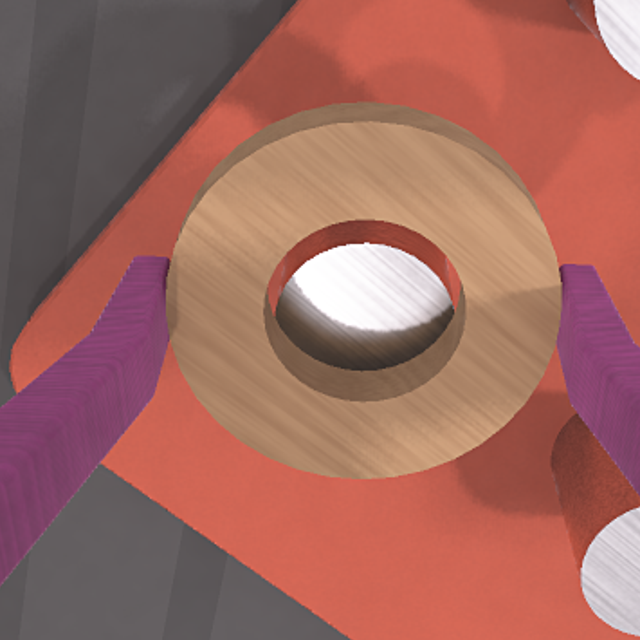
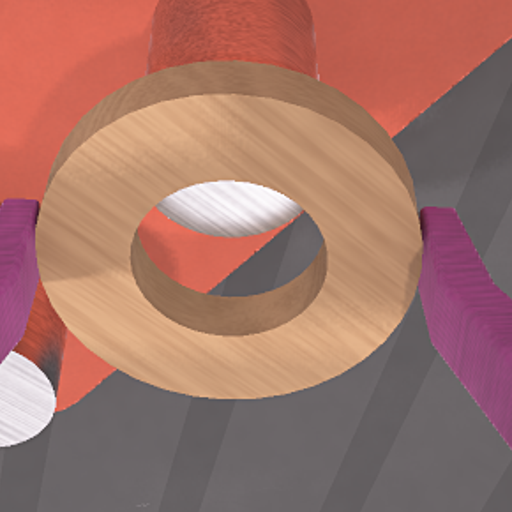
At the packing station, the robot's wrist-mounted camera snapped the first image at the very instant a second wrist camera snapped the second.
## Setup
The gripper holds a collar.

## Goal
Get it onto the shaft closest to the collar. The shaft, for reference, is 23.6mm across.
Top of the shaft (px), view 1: (365, 329)
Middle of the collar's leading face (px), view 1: (364, 286)
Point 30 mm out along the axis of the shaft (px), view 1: (363, 447)
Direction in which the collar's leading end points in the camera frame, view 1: [-0.04, -0.46, 0.88]
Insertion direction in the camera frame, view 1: [-0.02, -0.42, 0.91]
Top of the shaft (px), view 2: (230, 164)
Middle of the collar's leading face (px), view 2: (231, 224)
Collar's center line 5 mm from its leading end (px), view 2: (229, 248)
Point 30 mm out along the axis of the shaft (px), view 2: (227, 334)
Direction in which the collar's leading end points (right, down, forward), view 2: [0.01, -0.64, 0.77]
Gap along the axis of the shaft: 0.3 cm
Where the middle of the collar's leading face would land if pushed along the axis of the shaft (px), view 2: (231, 210)
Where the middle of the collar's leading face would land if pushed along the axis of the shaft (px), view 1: (364, 277)
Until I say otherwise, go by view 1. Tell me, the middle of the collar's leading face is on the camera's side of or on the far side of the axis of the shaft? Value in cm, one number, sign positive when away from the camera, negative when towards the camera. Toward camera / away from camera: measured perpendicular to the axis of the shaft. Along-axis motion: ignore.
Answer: -0.7
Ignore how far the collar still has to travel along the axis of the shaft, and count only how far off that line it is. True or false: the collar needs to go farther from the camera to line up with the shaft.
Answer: True
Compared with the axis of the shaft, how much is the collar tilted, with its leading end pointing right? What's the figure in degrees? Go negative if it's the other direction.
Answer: -1.3
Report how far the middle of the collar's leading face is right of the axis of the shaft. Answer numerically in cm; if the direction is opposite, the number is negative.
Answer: 0.0
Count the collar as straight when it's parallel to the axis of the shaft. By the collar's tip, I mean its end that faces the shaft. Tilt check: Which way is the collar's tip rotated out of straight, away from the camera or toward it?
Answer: The tip is rotated 2.5° toward the camera.
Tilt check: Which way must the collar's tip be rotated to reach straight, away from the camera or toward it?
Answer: The tip must be rotated 2.5° away from the camera.
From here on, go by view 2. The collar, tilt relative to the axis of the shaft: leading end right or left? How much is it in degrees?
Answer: Right, 1.3 degrees
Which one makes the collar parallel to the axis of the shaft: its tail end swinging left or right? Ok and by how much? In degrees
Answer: Right, 1.3 degrees
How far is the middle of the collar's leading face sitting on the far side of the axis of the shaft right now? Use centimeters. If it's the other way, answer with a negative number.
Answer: 0.7
